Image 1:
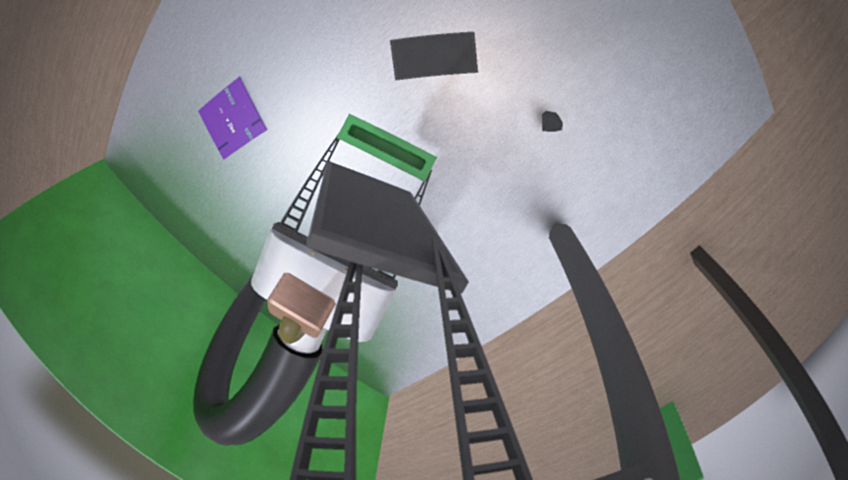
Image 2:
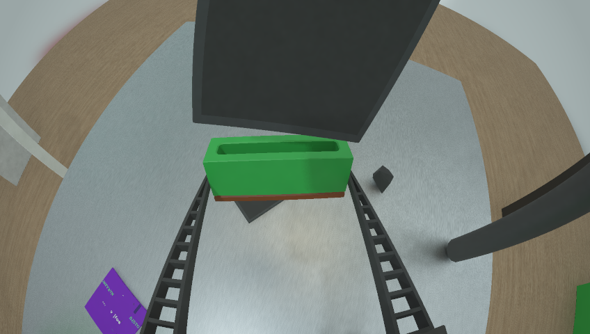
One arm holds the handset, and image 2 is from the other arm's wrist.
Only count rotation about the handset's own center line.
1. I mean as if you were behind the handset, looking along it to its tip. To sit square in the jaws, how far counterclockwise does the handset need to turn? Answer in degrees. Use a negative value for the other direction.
26

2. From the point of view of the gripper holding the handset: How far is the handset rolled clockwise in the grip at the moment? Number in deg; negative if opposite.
26
